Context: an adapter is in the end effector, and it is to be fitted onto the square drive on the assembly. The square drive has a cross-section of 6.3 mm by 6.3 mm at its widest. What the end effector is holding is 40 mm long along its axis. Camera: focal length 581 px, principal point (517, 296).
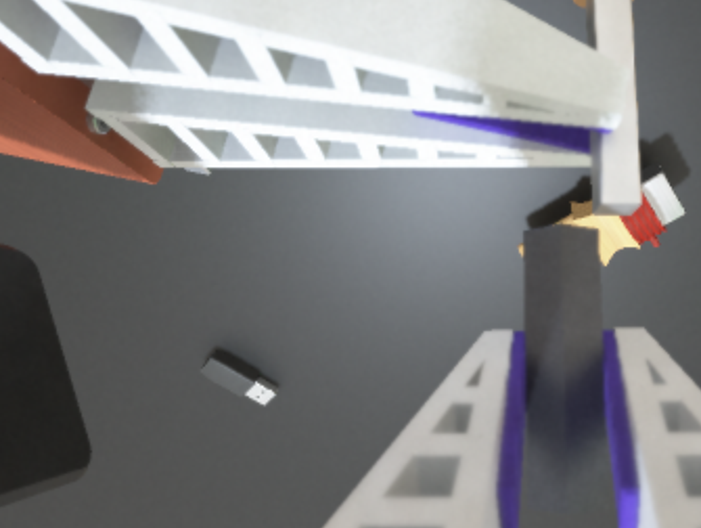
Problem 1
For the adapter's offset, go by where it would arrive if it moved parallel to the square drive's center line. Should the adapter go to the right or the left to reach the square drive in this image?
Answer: The right

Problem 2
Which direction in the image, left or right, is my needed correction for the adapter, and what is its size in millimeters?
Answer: Right, 8.8 mm

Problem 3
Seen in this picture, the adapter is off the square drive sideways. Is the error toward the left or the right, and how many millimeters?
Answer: Toward the left, 8.8 mm
